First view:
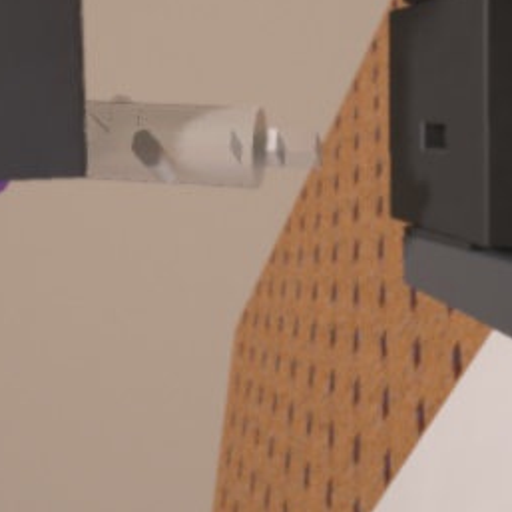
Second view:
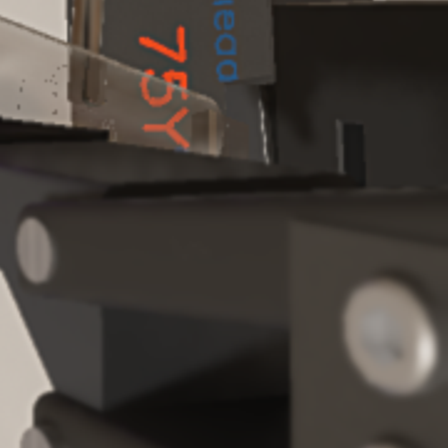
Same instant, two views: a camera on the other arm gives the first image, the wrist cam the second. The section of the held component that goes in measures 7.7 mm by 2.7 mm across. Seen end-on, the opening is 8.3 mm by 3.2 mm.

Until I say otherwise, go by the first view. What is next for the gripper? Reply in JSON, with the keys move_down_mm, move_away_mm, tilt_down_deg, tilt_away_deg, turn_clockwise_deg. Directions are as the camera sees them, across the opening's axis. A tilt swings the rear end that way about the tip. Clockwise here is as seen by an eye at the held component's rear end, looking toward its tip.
{"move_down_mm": -1.7, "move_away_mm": -1.0, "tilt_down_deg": 3, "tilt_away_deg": -21, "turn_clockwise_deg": 18}
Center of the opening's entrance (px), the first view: (432, 136)
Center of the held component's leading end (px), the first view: (319, 150)
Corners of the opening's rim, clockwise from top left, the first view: (421, 123), (444, 123), (444, 150), (421, 148)
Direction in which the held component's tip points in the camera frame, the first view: [0.98, 0.03, -0.19]
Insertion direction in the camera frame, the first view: [0.98, 0.00, 0.18]
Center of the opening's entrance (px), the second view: (351, 159)
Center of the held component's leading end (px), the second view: (239, 159)
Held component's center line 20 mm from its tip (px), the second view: (103, 107)
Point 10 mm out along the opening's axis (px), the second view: (281, 166)
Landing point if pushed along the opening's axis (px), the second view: (339, 149)
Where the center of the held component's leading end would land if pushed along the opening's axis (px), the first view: (430, 149)

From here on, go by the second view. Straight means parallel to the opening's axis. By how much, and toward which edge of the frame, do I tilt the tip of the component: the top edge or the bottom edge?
21° toward the top edge
